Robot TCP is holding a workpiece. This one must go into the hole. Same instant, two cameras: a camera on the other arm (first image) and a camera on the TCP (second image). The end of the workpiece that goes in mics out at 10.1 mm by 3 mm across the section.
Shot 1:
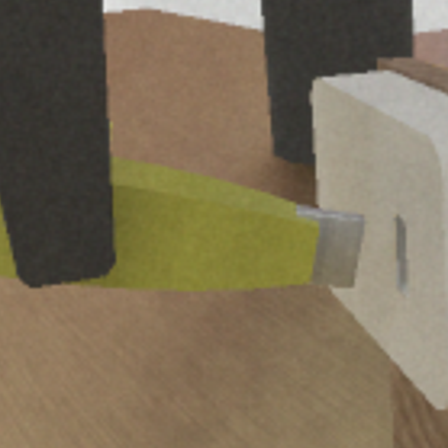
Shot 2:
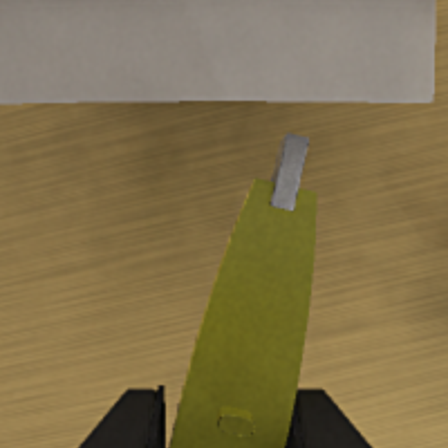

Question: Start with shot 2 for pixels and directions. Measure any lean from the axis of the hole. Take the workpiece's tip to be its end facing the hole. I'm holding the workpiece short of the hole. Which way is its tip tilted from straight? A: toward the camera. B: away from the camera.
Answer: B

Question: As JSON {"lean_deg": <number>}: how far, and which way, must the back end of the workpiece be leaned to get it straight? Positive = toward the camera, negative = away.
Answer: {"lean_deg": -14.2}

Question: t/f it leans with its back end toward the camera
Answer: true

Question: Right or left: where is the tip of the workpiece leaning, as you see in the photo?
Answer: right

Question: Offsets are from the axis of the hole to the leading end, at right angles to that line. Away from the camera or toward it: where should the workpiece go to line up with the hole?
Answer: Away from it
